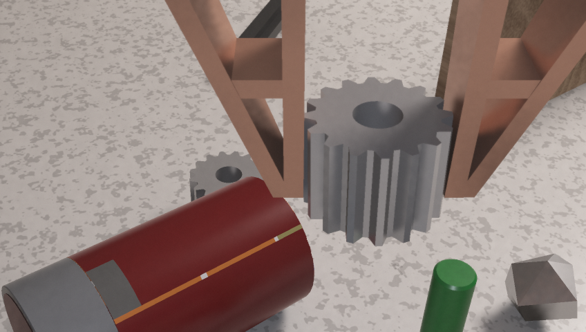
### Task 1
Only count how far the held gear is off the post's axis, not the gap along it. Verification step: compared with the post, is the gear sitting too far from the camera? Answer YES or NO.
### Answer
YES
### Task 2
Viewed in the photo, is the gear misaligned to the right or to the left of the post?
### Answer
Left
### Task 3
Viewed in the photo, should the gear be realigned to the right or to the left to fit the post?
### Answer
Right
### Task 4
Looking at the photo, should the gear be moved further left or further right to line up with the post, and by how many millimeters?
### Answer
Further right, 15 mm
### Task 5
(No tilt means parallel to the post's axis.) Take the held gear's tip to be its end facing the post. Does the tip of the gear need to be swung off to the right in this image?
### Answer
No.
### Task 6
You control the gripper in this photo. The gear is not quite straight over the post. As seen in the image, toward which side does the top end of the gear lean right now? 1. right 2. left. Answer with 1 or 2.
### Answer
2
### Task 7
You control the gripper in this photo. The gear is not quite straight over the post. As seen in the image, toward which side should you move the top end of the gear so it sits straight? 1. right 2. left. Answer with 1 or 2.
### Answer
1
